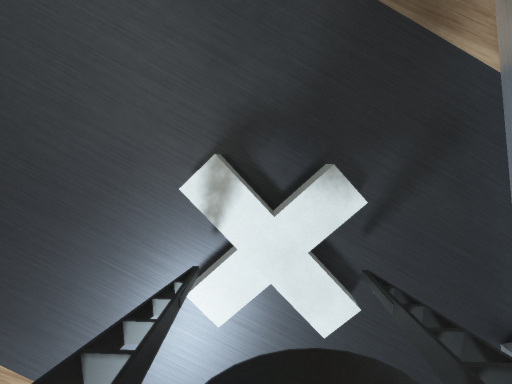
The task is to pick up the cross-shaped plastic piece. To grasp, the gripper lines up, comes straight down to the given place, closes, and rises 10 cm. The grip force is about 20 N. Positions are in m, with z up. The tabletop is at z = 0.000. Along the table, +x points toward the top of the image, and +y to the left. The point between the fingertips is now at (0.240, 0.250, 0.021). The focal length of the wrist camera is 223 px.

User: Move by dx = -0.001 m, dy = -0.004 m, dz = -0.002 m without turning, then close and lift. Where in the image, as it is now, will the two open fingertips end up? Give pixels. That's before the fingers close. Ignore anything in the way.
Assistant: (207, 269) and (367, 273)

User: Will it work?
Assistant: No.

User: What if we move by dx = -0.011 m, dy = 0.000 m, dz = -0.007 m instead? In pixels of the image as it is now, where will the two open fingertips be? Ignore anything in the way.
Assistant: (203, 281) and (355, 285)
